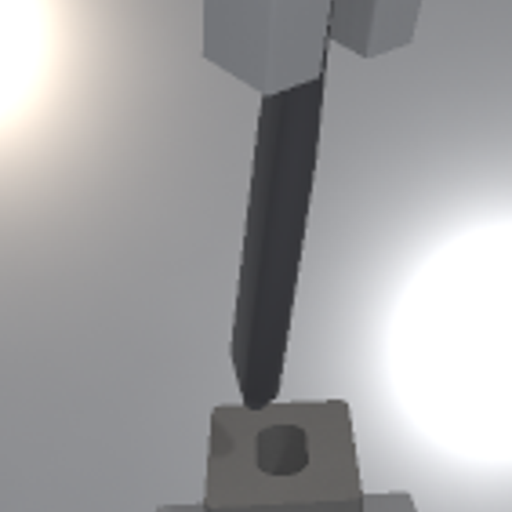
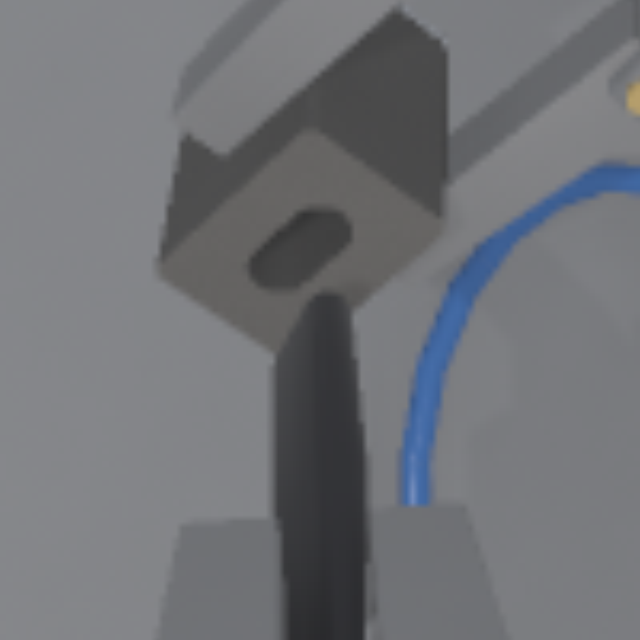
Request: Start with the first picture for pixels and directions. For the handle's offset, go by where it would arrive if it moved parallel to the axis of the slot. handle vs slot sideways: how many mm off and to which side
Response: 3.9 mm, left
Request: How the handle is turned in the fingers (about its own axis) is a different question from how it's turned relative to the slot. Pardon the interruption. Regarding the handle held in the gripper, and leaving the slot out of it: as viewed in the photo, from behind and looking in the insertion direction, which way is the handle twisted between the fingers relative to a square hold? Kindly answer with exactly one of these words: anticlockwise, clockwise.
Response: clockwise
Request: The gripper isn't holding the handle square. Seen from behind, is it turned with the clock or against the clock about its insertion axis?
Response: It's turned with the clock.
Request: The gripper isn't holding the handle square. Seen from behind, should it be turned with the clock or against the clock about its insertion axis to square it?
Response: It should be turned against the clock.
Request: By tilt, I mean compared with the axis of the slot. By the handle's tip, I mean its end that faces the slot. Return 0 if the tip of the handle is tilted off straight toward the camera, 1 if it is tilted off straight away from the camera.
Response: 1
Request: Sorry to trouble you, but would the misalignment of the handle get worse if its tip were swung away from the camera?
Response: Yes
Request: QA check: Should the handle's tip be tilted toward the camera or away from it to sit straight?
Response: The tip should be tilted 17.3° toward the camera.
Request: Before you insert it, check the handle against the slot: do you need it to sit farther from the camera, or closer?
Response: Closer
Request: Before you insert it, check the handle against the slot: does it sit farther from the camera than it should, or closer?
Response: Farther
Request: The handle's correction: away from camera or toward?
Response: Toward the camera.
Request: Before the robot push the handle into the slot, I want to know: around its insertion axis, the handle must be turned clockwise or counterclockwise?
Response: Clockwise
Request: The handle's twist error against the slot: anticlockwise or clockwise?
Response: The twist error is anticlockwise.
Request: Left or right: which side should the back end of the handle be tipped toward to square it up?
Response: Left
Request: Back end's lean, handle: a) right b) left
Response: a
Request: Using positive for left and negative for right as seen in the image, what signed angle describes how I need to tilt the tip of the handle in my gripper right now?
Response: -8.1°
